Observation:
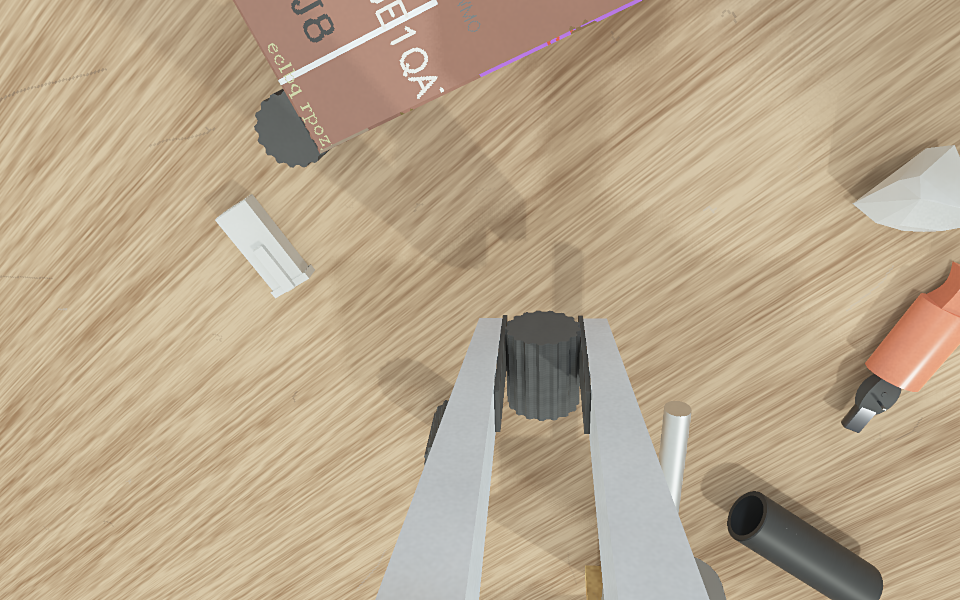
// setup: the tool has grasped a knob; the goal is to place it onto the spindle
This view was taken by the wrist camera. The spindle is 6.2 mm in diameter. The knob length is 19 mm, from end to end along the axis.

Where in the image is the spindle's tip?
(677, 408)

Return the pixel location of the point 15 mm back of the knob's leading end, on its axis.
(542, 344)

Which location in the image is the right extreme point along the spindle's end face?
(691, 409)

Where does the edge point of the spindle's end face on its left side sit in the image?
(664, 407)

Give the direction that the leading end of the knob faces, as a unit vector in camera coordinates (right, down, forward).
[0.05, 0.90, 0.42]

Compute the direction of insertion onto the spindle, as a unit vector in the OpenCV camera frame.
[0.04, 0.89, 0.45]

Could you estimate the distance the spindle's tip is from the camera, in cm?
16.5 cm

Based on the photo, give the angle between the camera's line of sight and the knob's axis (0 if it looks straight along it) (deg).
56°

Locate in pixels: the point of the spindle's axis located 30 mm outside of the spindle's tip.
(691, 292)

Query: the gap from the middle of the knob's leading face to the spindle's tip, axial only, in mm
2 mm

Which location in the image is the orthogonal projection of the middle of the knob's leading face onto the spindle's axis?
(678, 403)

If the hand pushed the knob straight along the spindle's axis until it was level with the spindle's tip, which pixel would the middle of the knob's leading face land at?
(543, 405)
